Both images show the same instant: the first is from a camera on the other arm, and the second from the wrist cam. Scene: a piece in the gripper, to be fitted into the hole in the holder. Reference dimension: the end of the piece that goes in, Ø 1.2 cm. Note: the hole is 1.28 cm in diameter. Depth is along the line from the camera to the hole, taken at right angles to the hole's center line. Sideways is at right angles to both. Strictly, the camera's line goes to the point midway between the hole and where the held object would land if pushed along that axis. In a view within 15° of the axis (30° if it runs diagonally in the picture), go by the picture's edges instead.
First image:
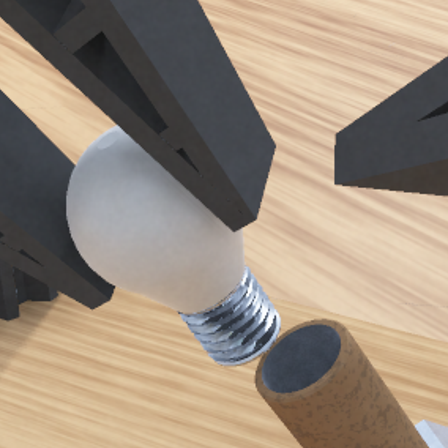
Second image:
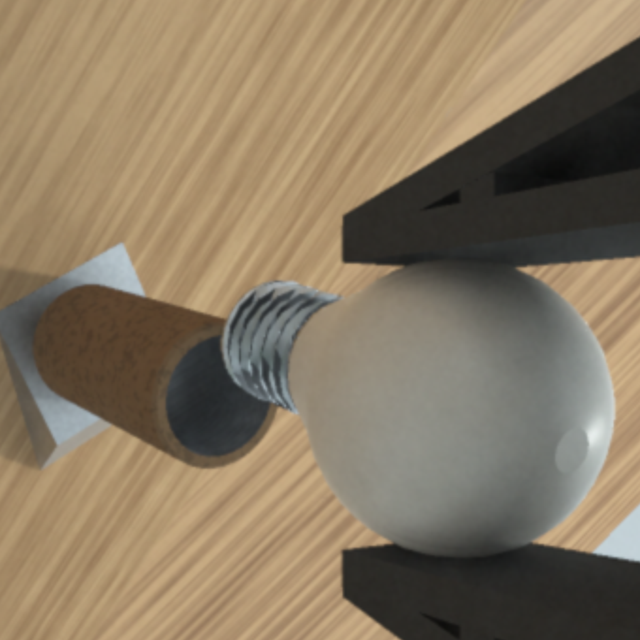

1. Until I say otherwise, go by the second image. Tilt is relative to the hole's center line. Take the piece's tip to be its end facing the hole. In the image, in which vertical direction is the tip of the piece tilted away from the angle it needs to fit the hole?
Up

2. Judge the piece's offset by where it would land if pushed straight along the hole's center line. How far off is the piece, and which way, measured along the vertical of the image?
7.2 mm toward the top

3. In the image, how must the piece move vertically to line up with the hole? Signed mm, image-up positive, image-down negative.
-7.2 mm

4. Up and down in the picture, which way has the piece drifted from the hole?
Up
